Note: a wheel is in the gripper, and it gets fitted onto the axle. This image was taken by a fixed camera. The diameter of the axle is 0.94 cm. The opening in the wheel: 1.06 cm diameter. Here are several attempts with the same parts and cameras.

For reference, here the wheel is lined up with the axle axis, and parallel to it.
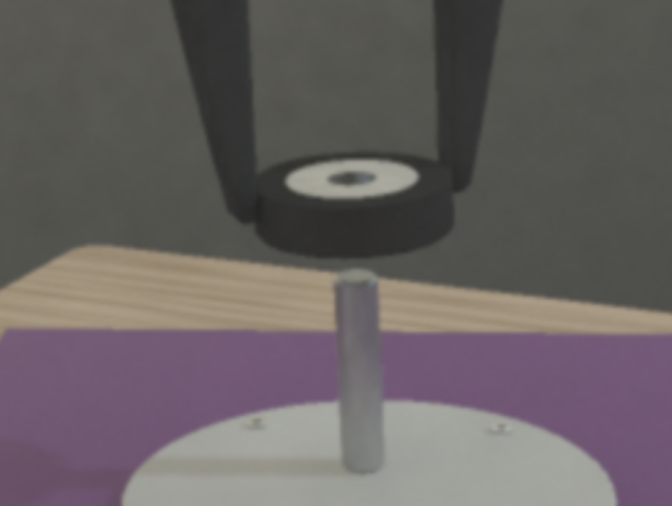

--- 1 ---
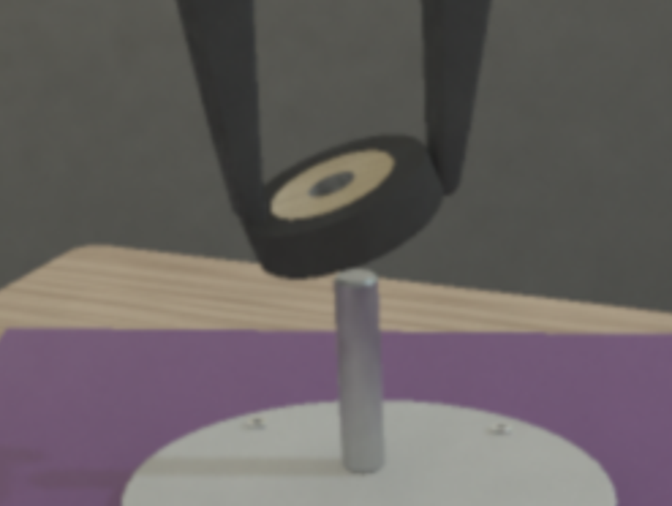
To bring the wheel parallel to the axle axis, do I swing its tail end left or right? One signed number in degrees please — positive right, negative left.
20

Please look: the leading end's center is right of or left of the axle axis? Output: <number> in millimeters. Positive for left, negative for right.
0.5

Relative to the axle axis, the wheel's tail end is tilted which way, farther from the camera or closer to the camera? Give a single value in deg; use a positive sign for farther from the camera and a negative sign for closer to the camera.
-6
